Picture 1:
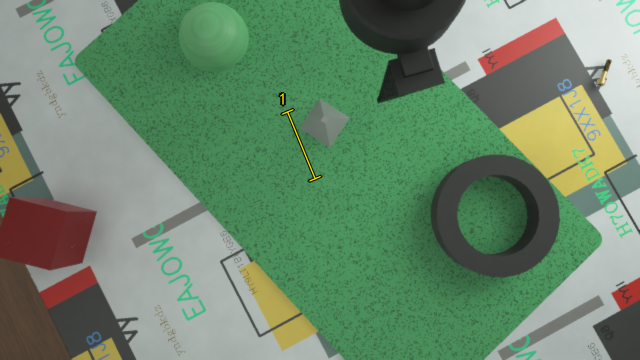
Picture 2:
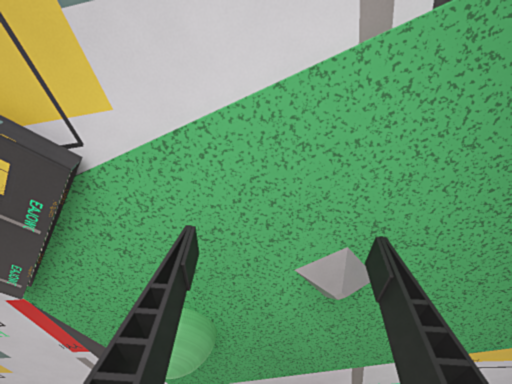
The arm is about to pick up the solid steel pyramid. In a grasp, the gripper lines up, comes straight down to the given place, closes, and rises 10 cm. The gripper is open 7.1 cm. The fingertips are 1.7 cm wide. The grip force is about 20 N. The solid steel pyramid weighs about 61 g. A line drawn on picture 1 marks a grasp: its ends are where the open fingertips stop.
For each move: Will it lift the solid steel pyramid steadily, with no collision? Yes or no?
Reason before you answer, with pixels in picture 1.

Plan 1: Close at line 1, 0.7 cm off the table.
Open fingertips: [287, 111] and [315, 178]
Way in: clear.
Between the pads: nothing. They close 0.5 cm short of it.
Answer: No
